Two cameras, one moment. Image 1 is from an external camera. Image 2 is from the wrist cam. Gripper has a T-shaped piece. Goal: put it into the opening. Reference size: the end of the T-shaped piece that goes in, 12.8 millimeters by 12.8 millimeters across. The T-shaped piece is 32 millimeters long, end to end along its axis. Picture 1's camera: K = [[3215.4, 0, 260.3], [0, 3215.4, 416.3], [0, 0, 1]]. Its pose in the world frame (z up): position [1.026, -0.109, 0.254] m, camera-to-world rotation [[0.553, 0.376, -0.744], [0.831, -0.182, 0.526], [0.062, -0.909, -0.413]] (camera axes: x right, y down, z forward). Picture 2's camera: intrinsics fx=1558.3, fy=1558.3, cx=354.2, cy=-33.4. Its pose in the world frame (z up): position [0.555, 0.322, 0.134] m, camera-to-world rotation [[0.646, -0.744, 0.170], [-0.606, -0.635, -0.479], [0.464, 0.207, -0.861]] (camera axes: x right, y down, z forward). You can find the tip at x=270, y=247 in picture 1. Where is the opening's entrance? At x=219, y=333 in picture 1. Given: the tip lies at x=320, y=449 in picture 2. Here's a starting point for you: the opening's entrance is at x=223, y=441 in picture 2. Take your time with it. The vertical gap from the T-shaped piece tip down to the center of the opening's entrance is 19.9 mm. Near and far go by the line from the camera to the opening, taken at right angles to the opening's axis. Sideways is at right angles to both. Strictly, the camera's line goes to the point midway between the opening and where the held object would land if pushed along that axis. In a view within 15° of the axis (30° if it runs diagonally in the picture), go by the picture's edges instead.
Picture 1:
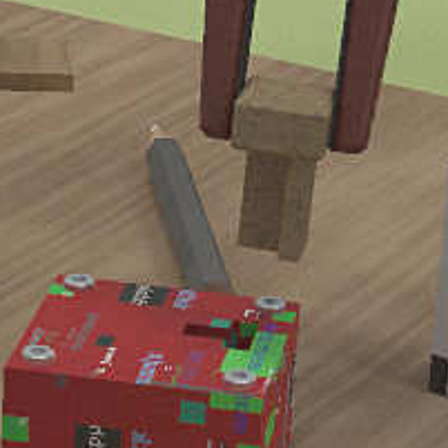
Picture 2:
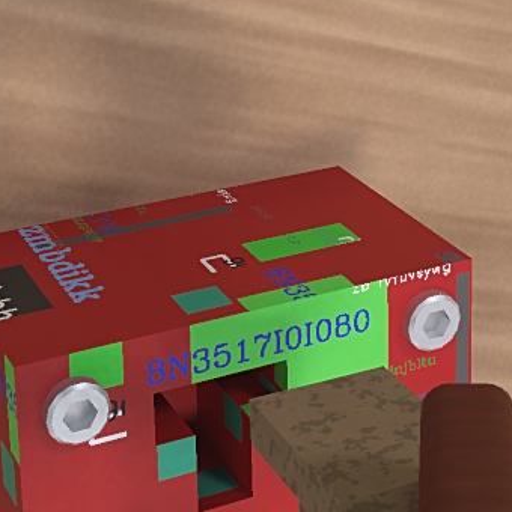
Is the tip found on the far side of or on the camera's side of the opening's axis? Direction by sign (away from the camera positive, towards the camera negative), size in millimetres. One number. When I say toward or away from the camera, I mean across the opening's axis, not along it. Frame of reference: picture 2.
-7.1

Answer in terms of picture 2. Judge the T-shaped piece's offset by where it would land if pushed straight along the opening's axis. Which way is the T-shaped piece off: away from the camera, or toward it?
toward

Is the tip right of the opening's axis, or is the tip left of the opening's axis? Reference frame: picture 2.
Right

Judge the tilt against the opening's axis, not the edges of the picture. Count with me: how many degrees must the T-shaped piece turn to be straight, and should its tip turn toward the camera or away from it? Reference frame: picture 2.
3 degrees, toward the camera.
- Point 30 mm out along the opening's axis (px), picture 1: x=227, y=192
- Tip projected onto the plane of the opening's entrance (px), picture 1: x=264, y=340
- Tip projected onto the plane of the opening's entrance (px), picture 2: x=230, y=354
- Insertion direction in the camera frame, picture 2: [-0.46, -0.21, 0.86]
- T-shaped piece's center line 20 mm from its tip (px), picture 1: x=281, y=150
